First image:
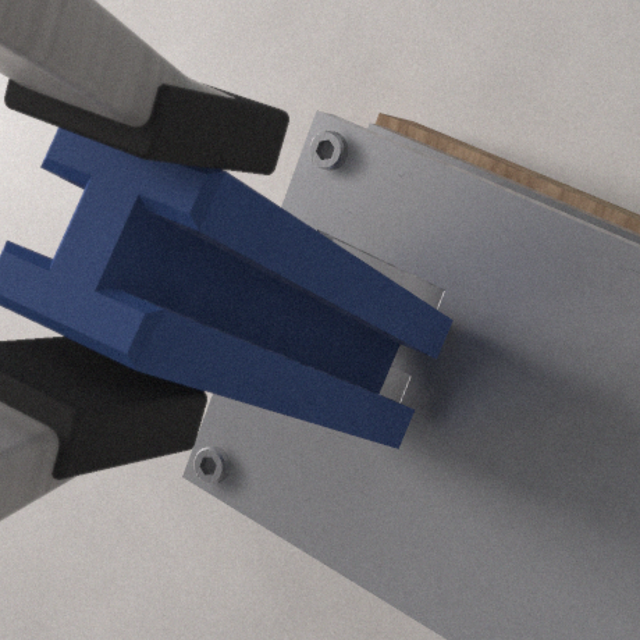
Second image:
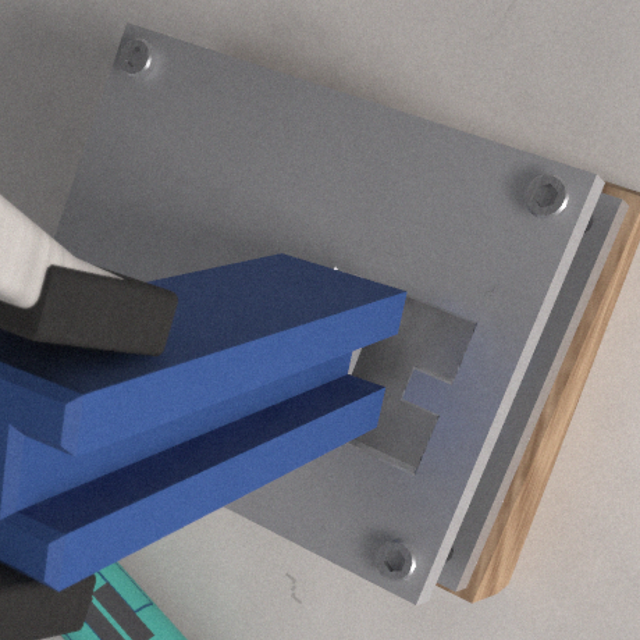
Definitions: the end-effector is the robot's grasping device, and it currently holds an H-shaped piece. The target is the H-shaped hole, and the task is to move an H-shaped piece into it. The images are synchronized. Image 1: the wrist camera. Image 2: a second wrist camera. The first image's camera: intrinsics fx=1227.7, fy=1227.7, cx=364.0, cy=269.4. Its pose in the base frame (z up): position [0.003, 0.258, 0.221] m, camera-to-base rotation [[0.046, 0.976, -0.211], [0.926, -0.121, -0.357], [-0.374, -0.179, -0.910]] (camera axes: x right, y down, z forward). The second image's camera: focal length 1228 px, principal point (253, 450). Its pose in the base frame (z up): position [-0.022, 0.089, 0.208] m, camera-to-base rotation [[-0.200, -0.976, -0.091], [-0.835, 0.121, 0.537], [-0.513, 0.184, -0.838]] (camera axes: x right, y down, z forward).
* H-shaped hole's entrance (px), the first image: (352, 329)
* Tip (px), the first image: (369, 360)
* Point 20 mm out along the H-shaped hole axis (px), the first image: (294, 335)
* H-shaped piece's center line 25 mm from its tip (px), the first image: (309, 332)
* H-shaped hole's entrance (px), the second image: (374, 369)
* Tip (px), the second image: (332, 338)
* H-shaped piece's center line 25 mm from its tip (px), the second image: (253, 366)
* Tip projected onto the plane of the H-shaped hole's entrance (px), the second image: (343, 340)
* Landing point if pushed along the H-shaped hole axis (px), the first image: (381, 358)
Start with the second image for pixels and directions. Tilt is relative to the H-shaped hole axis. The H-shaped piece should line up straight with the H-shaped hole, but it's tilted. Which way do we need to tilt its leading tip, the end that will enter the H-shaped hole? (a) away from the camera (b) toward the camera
a
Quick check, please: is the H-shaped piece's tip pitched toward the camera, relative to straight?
Yes
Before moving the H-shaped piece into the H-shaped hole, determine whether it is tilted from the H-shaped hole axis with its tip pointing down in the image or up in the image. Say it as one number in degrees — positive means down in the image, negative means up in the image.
-14.3
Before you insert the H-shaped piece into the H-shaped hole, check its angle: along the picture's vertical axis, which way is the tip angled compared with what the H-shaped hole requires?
Up
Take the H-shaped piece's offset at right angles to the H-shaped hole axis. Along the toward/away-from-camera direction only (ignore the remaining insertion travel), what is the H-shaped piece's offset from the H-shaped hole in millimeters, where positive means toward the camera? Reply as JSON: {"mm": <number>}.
{"mm": -6}
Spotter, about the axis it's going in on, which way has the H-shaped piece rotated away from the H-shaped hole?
Counterclockwise
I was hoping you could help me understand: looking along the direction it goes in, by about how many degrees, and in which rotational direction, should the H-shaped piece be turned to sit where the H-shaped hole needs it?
4.2° clockwise
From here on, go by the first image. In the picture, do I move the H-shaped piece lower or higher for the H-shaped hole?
Move it higher in the picture.
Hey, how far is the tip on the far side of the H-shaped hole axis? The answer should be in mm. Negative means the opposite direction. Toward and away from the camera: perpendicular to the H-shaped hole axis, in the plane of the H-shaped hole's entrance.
-5
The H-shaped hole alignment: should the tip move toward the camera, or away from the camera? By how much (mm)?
5 mm away
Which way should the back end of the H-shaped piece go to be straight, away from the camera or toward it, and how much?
Away from the camera, 6.8 degrees.
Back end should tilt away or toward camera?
away
